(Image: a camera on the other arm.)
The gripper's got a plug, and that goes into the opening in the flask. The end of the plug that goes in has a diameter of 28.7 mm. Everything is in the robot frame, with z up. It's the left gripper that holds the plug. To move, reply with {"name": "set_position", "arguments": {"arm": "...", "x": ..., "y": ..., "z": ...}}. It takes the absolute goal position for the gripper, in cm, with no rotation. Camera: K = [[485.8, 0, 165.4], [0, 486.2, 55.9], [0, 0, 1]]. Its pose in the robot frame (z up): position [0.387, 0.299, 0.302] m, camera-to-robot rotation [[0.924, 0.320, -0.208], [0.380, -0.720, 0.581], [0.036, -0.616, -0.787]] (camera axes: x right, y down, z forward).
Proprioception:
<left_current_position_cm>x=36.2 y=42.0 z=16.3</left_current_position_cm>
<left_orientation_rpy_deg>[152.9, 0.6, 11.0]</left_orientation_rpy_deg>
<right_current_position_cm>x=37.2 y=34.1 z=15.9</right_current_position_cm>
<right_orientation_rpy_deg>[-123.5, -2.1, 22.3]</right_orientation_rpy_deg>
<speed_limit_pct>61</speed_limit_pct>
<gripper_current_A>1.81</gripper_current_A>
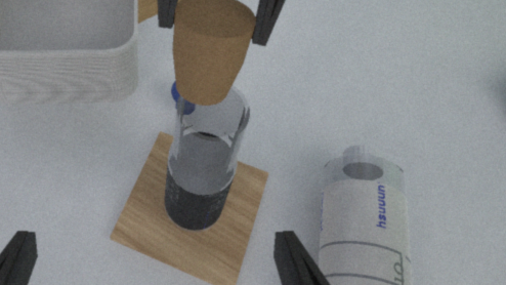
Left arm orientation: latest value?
[152.9, 0.6, 11.0]
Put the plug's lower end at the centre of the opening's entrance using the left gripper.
{"name": "set_position", "arguments": {"arm": "left", "x": 36.8, "y": 42.4, "z": 14.5}}
